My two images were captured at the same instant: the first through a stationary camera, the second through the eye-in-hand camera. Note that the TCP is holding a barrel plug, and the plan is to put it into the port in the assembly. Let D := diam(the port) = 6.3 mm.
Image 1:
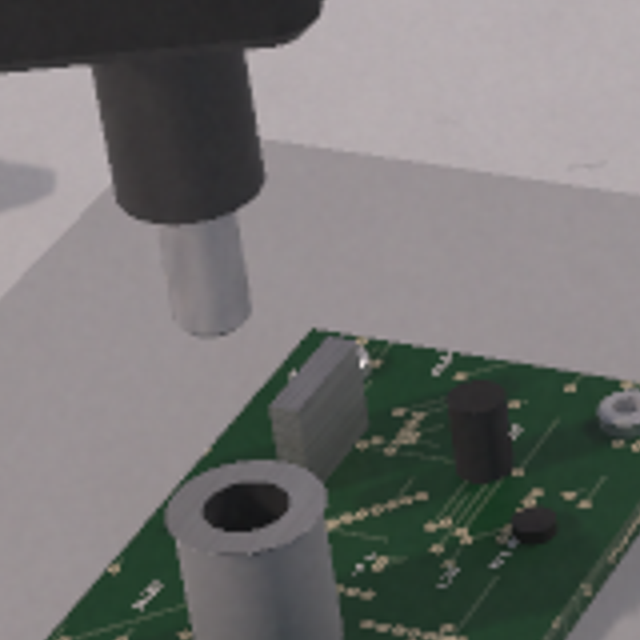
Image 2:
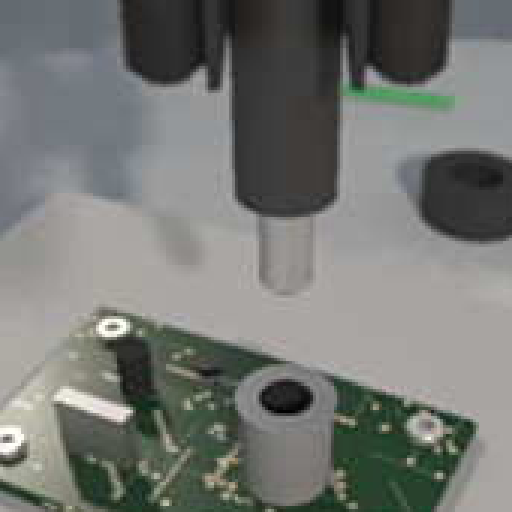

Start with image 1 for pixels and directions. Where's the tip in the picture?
[214, 322]
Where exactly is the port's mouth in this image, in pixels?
[246, 507]
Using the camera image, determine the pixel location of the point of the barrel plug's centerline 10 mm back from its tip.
[192, 198]
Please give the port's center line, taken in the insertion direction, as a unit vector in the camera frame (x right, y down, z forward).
[0.07, 0.81, 0.58]
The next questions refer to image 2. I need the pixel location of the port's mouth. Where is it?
[286, 397]
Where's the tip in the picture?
[286, 283]
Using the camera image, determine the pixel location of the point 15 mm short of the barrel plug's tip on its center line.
[286, 154]
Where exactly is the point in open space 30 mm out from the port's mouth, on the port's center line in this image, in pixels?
[286, 159]
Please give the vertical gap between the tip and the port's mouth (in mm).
15.5
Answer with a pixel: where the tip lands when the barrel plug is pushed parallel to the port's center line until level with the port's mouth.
[286, 397]
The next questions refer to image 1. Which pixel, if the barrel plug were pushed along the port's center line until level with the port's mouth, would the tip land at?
[246, 507]
